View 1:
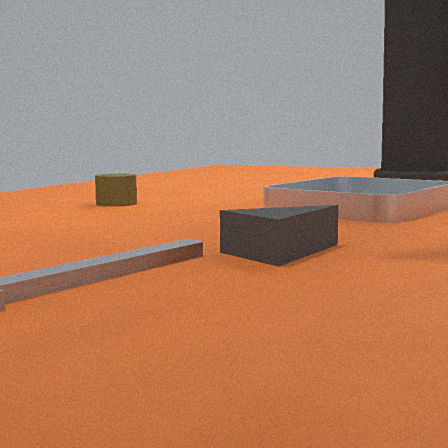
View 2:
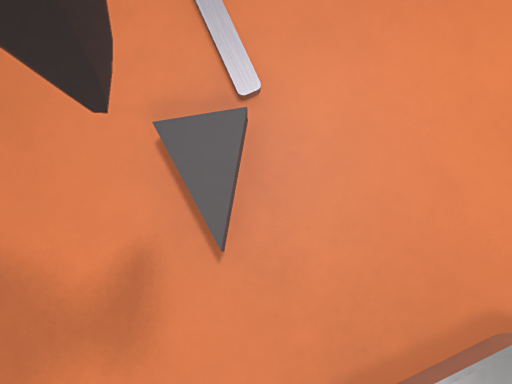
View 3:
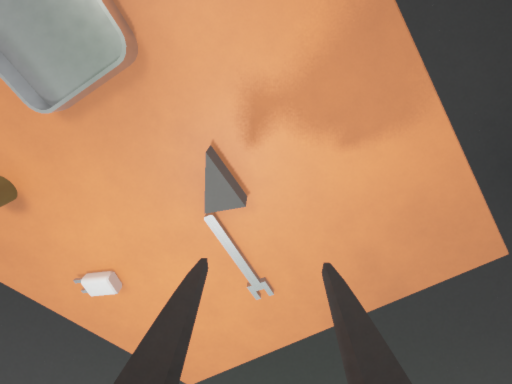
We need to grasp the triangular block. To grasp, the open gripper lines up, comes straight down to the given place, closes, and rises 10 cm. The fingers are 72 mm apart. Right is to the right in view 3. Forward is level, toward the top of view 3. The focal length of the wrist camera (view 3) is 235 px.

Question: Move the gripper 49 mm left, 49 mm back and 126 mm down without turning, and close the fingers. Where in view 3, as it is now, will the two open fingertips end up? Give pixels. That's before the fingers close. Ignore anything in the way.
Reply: [193, 214] and [253, 216]

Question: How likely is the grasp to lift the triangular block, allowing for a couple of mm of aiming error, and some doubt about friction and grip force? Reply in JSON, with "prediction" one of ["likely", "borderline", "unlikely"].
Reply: {"prediction": "unlikely"}

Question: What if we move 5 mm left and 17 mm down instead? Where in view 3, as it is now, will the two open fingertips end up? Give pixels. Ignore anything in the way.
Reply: [205, 244] and [309, 248]

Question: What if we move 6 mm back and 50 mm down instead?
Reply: [221, 223] and [308, 226]

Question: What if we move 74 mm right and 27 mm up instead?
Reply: [338, 305] and [480, 311]

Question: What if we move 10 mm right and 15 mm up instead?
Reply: [219, 282] and [345, 287]
